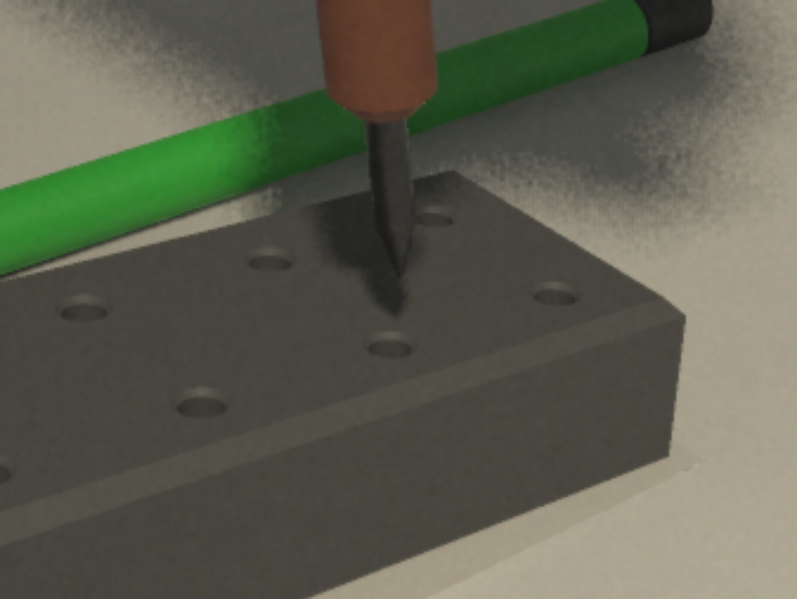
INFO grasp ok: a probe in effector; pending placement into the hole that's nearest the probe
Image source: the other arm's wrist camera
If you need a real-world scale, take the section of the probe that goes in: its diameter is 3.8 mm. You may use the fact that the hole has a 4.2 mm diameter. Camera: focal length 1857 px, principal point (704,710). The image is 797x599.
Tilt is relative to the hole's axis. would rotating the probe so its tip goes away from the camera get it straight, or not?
no
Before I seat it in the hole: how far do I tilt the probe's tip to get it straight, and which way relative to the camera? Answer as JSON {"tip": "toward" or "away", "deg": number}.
{"tip": "toward", "deg": 5}
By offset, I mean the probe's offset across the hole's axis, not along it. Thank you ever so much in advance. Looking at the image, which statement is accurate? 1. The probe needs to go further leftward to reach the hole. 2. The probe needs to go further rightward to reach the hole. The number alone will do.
1
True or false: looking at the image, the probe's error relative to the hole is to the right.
True
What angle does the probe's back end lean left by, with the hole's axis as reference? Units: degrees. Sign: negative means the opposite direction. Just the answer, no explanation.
+5
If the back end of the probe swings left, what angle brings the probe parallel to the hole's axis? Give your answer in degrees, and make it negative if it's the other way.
-5
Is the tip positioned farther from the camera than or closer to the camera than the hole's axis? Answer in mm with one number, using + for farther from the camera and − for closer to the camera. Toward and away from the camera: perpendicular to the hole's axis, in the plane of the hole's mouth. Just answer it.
-0.2
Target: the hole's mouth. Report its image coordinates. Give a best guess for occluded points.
(390,344)
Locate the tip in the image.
(400,276)
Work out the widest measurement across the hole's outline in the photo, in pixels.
44 px
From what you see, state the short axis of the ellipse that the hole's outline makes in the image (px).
21 px
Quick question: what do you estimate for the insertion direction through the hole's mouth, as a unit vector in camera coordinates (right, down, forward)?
[-0.12, 0.77, 0.63]
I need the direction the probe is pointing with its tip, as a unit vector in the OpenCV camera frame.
[-0.03, 0.72, 0.70]
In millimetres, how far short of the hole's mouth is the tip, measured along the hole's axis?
7.2 mm
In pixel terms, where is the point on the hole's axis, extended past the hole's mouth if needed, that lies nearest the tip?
(391,275)
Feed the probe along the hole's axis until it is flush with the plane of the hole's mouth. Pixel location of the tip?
(399,345)
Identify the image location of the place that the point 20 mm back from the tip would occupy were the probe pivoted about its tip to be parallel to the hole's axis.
(403,66)
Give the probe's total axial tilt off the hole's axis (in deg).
7°
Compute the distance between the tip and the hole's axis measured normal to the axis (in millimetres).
0.9 mm
